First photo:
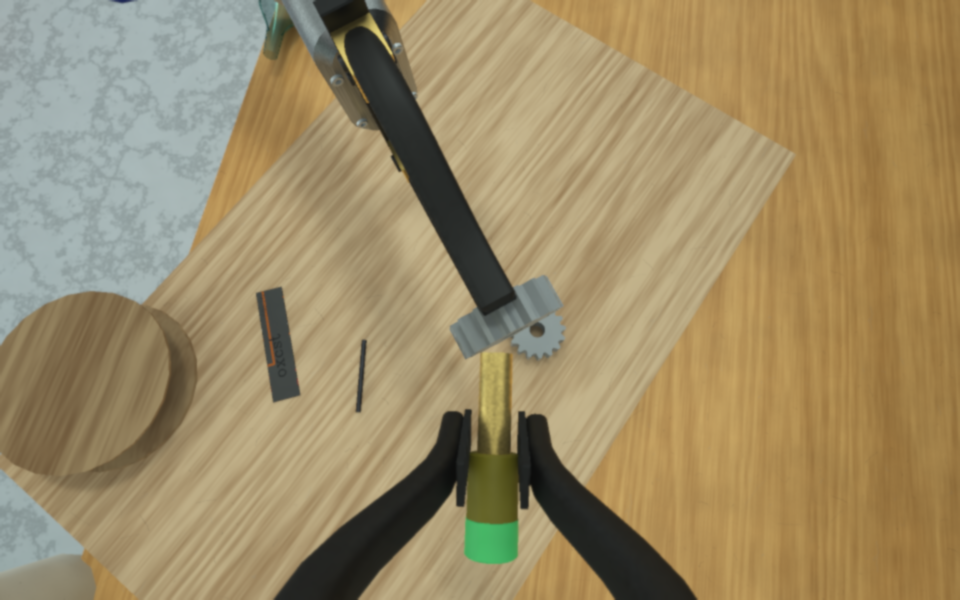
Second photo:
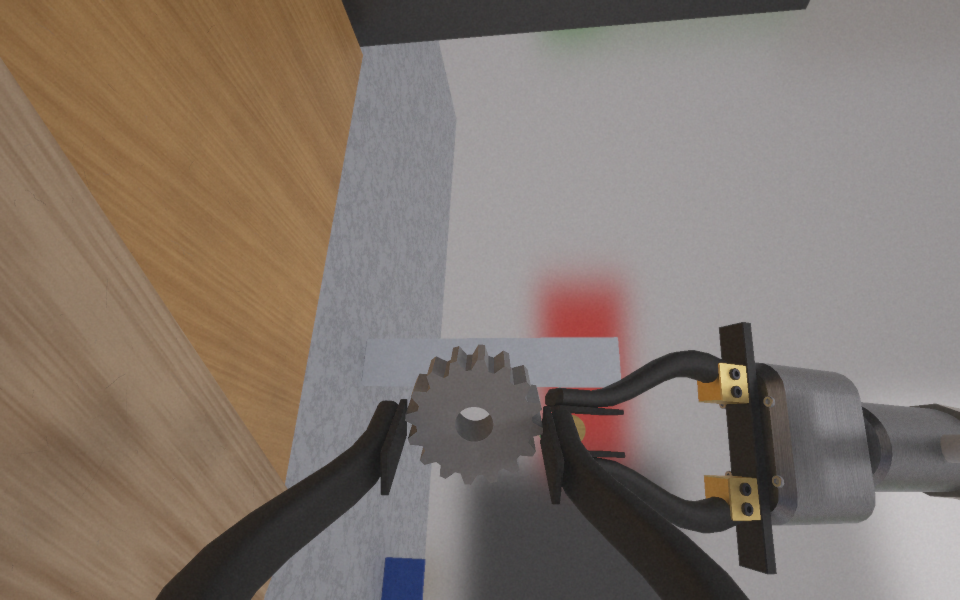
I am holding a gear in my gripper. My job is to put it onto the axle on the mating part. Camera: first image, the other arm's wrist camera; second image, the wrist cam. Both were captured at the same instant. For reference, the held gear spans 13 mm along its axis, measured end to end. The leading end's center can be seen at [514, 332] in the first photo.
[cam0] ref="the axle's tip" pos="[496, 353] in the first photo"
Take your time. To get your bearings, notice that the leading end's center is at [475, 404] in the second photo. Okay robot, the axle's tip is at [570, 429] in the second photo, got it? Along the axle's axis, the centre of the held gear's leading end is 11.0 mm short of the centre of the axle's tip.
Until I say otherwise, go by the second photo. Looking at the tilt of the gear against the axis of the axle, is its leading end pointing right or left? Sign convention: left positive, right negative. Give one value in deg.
2

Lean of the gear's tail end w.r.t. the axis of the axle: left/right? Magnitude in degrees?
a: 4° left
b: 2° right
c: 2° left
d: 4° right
b

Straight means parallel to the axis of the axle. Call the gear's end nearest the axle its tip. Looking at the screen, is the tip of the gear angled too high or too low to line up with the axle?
Too high

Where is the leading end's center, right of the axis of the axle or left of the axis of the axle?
Left

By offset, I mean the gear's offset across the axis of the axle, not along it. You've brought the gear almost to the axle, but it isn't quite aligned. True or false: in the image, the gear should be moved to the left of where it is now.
False

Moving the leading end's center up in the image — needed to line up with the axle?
No

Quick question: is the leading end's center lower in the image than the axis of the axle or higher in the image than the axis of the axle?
Higher

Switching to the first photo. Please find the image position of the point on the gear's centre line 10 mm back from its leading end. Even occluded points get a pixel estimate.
[502, 310]

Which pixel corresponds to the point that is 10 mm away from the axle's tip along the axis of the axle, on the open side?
[497, 322]

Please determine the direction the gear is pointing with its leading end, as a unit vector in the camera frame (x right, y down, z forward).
[0.47, 0.87, -0.13]

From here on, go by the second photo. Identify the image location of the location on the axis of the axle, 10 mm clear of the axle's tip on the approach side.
[574, 429]

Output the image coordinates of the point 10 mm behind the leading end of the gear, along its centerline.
[474, 419]

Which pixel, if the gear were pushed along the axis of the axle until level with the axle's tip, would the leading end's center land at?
[477, 406]

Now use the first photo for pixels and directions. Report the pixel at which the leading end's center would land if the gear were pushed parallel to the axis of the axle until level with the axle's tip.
[513, 361]
